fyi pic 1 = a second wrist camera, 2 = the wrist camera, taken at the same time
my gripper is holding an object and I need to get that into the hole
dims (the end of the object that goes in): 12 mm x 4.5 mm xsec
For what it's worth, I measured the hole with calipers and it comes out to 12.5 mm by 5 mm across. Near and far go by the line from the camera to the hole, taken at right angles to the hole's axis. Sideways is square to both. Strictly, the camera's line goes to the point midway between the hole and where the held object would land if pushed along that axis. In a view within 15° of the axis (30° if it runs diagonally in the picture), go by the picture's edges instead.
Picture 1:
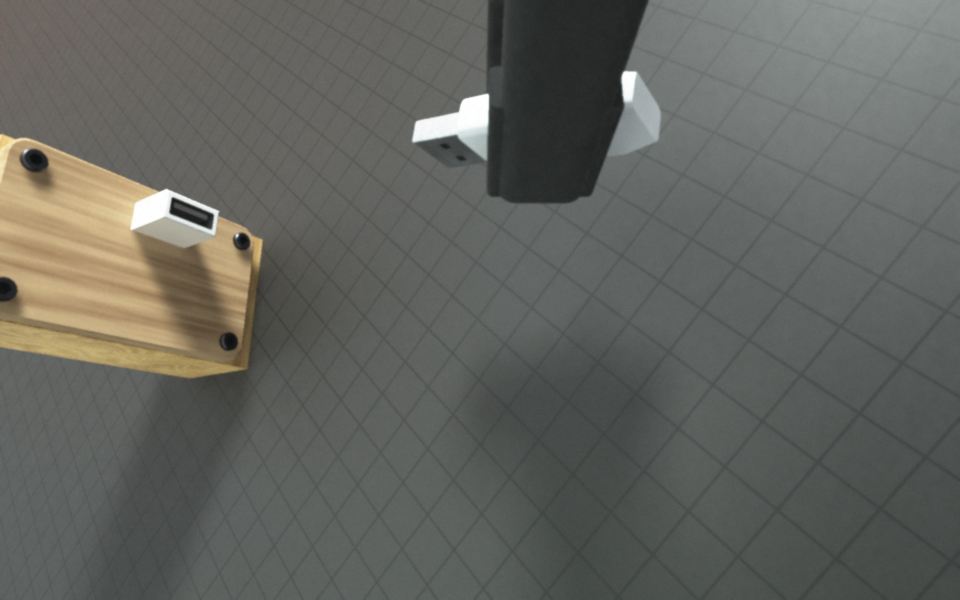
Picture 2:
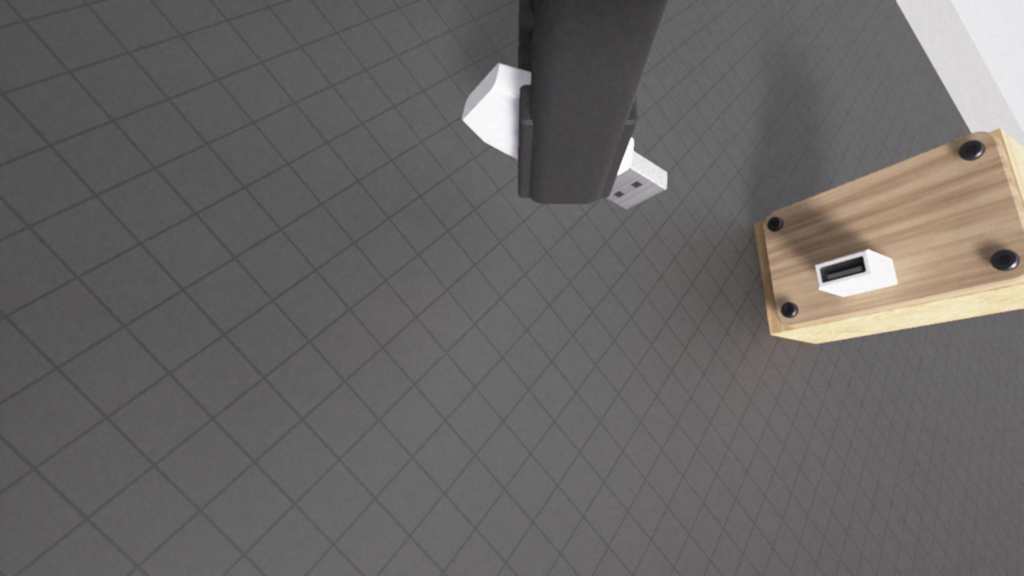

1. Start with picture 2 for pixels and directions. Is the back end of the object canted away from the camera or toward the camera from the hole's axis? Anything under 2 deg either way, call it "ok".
away

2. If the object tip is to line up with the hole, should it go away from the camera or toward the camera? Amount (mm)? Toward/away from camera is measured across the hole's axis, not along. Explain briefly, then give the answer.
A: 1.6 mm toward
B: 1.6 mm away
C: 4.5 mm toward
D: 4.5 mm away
Picture 2: leading end at (646, 191), hole at (842, 269)
Picture 1: leading end at (432, 145), hole at (192, 213)
Let g be the gap along the axis, d the offset away from picture 2's camera, and s the offset downward in picture 2
s ≈ -2.0 mm
In picture 2 it looks 41.3 mm out along the axis: 0.48 g + 0.88 d + 0.01 s = 41.3
In picture 1 it looks 4.8 mm across the axis (down is positive): 0.98 d - 0.21 s = 4.8
Solving: g = 77.9 mm, d = 4.5 mm
=> C

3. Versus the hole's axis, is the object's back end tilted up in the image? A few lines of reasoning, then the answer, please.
Leading end at (646, 191)
30 mm back along its center line: (540, 128)
If it were straight, that would be at (537, 152)
The difference has a component of 24.1 px up in the image
At about 5.28 px/mm, that's 24.1 / 5.28 = 4.6 mm
Its back end leans asin(4.6 / 30) = 9° that way, so its leading end points down in the image
=> yes

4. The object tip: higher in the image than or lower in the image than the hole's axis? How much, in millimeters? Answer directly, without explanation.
higher, 2.0 mm

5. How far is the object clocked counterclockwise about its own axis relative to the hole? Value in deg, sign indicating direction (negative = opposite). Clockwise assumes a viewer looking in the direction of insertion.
0
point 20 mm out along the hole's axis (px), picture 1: (240, 194)
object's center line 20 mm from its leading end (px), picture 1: (517, 130)
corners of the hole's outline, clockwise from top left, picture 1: (171, 196), (214, 214), (212, 230), (168, 213)
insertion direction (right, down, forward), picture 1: [-0.84, 0.16, 0.51]
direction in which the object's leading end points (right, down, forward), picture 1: [-0.82, -0.01, 0.57]
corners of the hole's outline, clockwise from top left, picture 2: (819, 267), (863, 255), (866, 271), (822, 283)
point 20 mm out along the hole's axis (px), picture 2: (804, 256)
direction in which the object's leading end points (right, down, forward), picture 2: [0.82, 0.34, 0.46]
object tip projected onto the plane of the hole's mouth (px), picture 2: (831, 258)
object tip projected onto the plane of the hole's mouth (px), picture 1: (198, 231)

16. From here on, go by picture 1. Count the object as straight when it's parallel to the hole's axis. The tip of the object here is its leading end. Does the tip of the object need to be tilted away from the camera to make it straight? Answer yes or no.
no

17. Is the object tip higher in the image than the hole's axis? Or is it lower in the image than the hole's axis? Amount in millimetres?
lower, 4.8 mm
